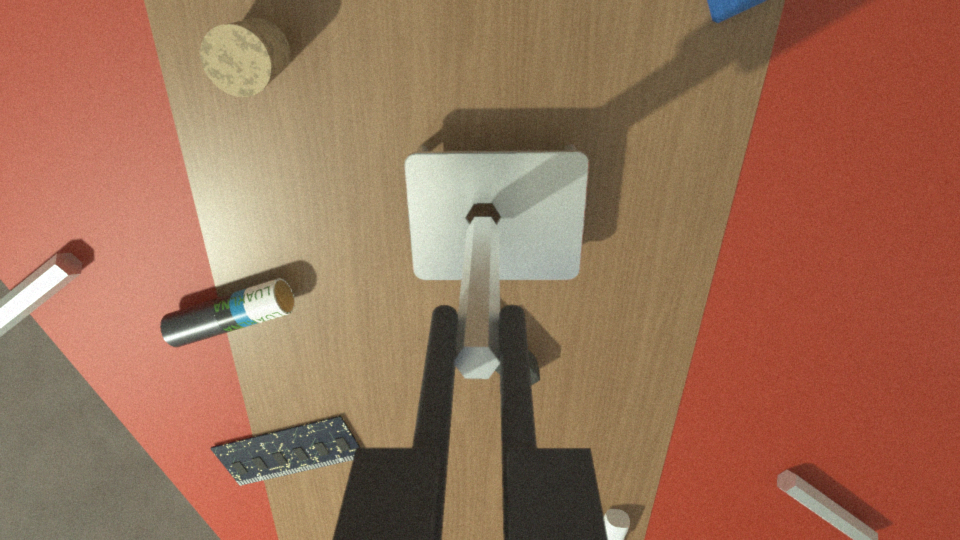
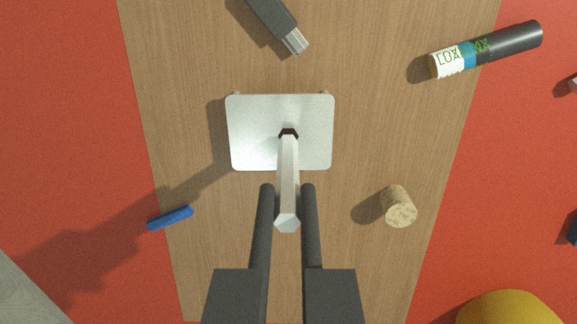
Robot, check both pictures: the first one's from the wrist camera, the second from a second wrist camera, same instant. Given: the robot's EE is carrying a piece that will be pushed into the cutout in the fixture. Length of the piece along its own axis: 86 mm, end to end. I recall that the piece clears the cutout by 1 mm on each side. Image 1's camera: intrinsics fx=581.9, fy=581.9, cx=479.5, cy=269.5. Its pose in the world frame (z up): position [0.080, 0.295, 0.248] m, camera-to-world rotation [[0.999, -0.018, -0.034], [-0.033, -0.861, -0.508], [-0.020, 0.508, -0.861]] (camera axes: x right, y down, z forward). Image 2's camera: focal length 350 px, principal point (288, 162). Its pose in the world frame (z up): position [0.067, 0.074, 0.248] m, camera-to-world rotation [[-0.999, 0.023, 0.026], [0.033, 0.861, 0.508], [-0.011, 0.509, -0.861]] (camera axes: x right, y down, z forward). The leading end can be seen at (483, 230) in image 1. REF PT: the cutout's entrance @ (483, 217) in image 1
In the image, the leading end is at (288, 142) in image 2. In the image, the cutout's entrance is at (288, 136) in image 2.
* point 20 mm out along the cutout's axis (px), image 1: (482, 239)
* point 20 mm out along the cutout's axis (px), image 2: (287, 149)
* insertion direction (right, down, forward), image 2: [0.01, -0.51, 0.86]
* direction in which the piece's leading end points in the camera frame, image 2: [0.00, -0.51, 0.86]
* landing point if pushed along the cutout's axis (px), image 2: (288, 135)
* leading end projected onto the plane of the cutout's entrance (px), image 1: (483, 219)

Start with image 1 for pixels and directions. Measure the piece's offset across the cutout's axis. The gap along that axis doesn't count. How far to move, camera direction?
0.7 mm toward the camera.

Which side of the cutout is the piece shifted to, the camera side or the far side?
The far side, 0.7 mm.

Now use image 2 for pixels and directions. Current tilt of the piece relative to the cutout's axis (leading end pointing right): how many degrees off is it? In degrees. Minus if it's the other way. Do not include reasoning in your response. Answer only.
0
